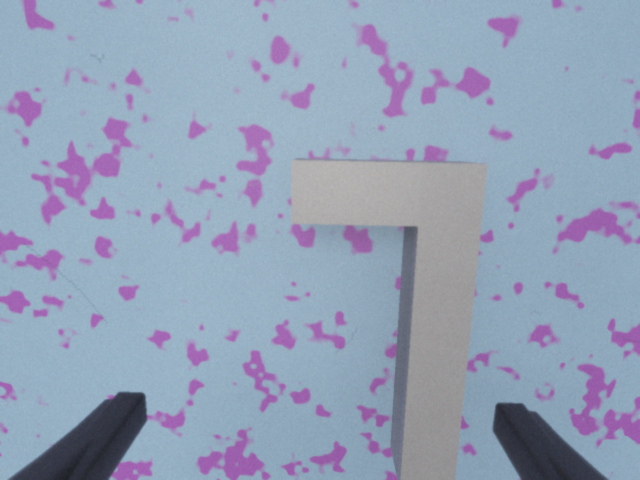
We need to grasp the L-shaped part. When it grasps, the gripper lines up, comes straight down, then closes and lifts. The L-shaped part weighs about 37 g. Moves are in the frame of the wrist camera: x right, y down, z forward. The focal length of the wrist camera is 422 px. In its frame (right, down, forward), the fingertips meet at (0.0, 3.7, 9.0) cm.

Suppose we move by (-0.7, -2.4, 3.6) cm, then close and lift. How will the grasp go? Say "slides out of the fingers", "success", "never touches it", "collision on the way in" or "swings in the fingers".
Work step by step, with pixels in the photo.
Open fingertips: (174, 278) and (421, 285)
Their height above the table: 0.7 cm
Way in: a finger hits the L-shaped part at (434, 310).
Answer: collision on the way in

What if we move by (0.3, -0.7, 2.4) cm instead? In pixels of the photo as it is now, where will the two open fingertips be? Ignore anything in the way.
(194, 344) and (467, 351)
